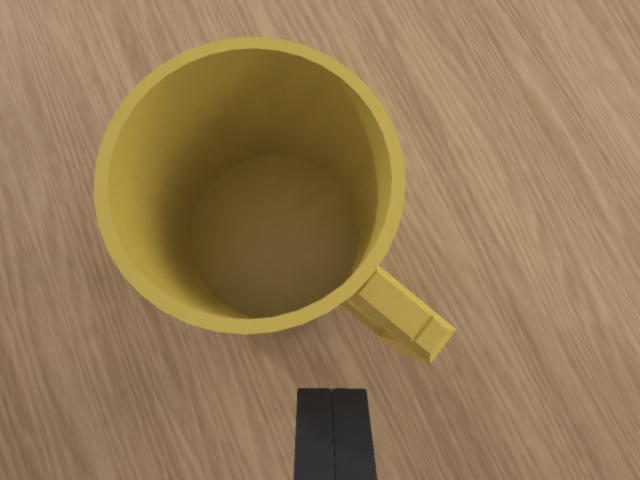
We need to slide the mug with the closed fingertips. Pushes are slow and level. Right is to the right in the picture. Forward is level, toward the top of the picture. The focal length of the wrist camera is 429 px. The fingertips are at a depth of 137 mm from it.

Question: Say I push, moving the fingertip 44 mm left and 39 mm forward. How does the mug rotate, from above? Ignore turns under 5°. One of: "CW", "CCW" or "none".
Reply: CW

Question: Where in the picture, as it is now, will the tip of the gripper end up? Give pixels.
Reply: (199, 272)

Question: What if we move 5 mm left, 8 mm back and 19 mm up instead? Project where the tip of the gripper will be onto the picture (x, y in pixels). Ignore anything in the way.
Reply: (315, 438)

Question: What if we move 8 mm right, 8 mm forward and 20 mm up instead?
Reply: (362, 376)

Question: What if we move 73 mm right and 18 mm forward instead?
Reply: (551, 337)

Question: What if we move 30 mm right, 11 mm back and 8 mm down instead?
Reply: (418, 425)

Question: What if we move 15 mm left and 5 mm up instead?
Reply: (284, 399)

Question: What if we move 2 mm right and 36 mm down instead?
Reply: (330, 380)
